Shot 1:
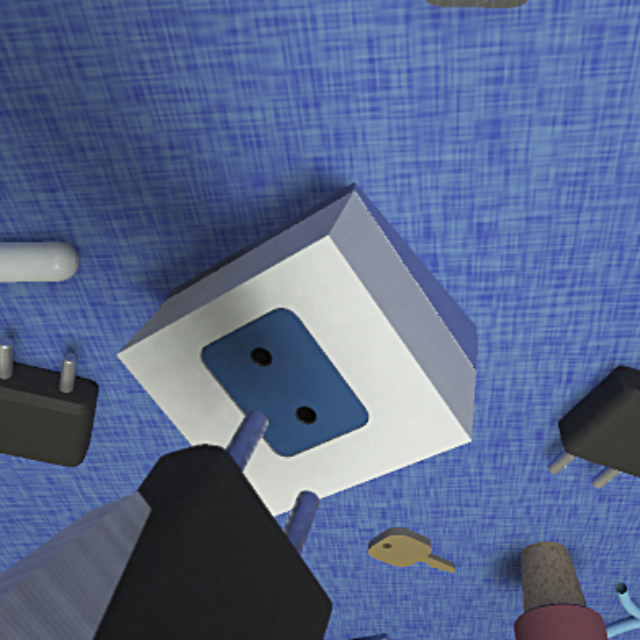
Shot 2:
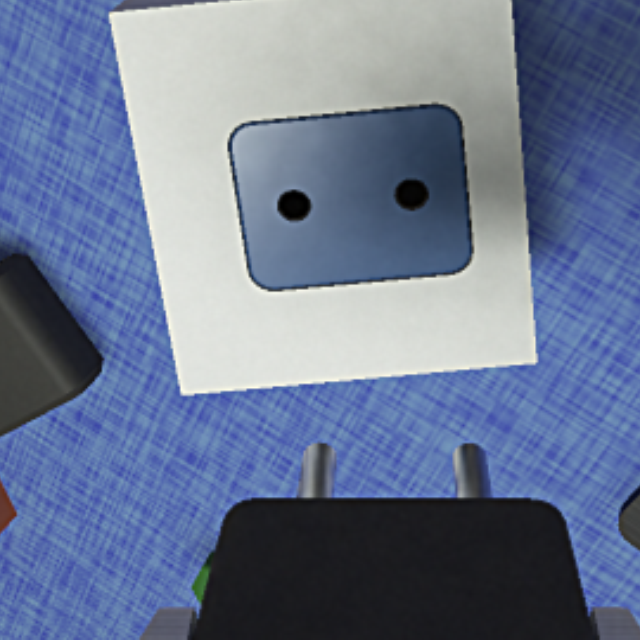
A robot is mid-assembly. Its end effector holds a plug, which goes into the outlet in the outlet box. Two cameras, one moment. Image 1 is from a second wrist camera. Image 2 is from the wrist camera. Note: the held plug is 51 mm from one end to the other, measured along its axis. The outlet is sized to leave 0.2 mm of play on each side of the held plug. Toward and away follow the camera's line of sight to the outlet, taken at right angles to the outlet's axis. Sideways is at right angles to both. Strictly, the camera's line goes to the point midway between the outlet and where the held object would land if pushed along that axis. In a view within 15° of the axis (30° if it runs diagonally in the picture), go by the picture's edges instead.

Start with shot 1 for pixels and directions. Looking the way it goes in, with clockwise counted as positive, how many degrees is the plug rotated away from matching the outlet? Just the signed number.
+6

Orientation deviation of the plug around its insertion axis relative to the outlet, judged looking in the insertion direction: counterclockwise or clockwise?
clockwise

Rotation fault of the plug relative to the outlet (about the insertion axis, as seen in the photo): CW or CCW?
CW

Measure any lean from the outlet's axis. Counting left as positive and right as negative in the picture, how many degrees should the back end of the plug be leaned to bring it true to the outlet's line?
-2°

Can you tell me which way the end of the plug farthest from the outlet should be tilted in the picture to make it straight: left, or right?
Right

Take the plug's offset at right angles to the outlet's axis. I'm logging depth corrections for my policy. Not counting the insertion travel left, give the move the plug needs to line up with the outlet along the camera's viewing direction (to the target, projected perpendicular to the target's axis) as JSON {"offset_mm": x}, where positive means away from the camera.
{"offset_mm": 17.9}

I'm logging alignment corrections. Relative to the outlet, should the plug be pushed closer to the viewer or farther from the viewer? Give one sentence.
It should be pushed farther from the viewer.

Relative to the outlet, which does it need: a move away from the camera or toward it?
away

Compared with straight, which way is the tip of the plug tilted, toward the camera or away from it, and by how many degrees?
Toward the camera, 3°

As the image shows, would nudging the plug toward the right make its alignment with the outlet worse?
Yes
